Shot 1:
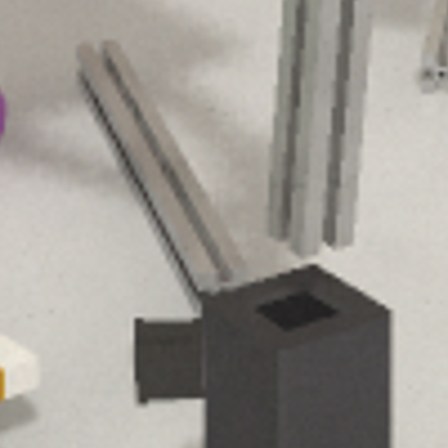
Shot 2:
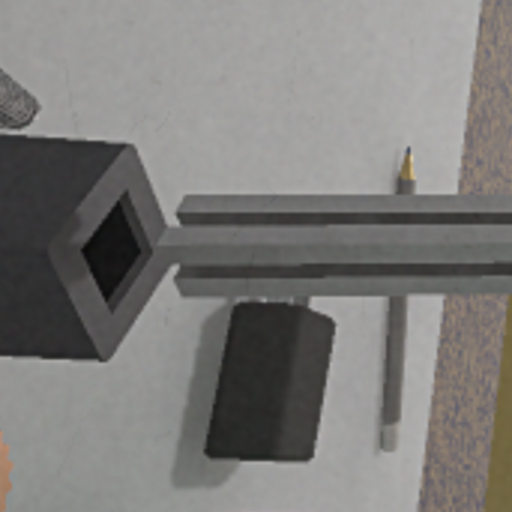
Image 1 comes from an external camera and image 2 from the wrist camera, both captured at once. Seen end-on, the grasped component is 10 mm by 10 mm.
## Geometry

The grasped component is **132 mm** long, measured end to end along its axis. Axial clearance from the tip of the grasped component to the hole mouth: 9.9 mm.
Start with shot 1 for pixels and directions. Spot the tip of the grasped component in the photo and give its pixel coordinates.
(309, 239)
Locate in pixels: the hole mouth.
(296, 306)
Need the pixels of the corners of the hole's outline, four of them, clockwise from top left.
(250, 302), (305, 285), (343, 309), (288, 327)
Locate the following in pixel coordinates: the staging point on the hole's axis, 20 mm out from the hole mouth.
(297, 186)
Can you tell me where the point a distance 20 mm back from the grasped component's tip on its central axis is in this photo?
(318, 121)
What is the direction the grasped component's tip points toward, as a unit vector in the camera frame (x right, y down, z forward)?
[-0.09, 0.97, 0.22]
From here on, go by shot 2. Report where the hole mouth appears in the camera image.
(119, 251)
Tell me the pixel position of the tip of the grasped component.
(183, 246)
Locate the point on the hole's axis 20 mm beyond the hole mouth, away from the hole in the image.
(271, 261)
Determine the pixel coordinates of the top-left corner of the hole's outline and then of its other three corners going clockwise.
(125, 198), (148, 252), (112, 305), (86, 250)
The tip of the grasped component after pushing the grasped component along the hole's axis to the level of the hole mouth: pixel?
(105, 241)
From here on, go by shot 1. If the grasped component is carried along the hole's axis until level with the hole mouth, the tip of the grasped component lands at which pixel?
(309, 297)
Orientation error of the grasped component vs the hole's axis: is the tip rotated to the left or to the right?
left
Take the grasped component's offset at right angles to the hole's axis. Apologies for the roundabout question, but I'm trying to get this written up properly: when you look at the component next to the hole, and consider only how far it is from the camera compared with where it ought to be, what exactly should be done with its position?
Move it closer to the camera
